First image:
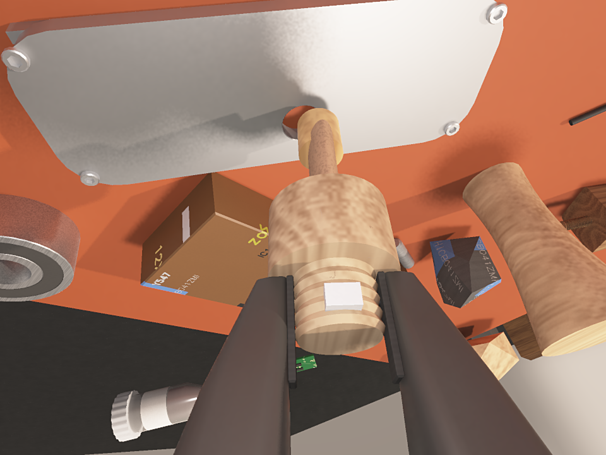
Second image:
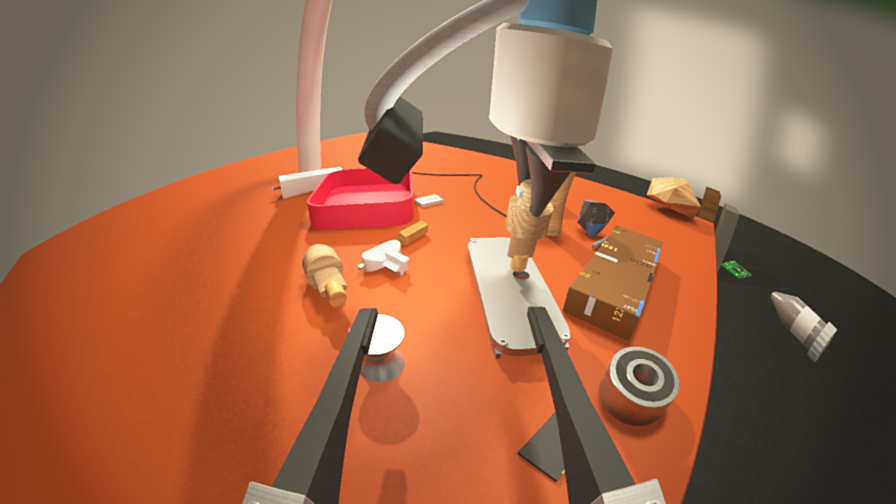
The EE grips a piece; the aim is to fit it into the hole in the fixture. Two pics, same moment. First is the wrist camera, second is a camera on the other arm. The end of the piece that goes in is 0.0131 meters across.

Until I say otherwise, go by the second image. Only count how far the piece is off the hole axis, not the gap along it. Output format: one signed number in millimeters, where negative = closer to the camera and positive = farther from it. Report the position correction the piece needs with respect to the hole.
-3
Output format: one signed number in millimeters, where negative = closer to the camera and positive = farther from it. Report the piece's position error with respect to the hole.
3
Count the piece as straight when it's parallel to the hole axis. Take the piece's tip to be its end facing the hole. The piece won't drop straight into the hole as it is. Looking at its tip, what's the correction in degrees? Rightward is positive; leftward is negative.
+3°
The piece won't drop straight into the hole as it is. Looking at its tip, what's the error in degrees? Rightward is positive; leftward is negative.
-3°
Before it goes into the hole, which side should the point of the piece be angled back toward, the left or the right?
It should be angled back toward the right.
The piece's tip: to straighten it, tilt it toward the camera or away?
Toward, by 9°.
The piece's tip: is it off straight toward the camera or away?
Away, by 9°.
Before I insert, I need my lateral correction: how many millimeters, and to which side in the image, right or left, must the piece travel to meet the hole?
4 mm, right
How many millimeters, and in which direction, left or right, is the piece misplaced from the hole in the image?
4 mm, left
